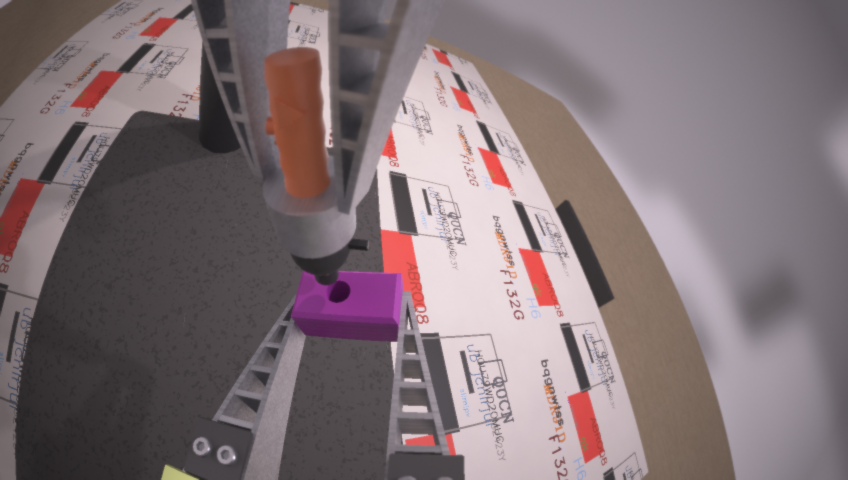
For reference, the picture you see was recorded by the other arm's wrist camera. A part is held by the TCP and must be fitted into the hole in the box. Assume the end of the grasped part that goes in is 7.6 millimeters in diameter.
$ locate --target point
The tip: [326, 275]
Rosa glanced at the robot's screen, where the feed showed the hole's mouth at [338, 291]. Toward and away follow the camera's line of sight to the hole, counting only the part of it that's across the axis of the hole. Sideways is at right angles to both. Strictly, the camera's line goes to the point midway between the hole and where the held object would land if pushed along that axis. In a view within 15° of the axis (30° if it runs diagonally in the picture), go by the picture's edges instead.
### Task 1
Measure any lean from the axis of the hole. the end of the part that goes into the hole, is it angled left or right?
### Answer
left
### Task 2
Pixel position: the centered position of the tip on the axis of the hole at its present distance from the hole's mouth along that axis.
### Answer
[334, 283]
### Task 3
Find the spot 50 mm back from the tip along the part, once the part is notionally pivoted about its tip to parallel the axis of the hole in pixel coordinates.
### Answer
[273, 134]
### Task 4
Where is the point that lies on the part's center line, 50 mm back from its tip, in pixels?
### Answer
[300, 133]
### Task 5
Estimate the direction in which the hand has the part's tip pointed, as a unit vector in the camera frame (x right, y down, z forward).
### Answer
[-0.12, 0.65, 0.75]
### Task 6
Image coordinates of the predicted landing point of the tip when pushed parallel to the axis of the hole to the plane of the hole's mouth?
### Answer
[330, 284]
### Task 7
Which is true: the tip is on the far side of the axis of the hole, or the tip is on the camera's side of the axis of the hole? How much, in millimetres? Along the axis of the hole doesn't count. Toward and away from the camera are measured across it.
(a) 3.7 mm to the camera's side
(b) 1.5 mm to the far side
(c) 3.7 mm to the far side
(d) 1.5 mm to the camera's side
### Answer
c
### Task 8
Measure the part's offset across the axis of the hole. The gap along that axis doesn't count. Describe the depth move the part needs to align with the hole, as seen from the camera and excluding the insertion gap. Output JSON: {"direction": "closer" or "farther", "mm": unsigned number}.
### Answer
{"direction": "closer", "mm": 3.7}
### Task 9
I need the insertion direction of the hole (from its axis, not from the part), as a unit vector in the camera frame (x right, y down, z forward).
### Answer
[-0.01, 0.65, 0.76]
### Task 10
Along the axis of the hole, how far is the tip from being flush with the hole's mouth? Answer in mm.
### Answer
4.9 mm
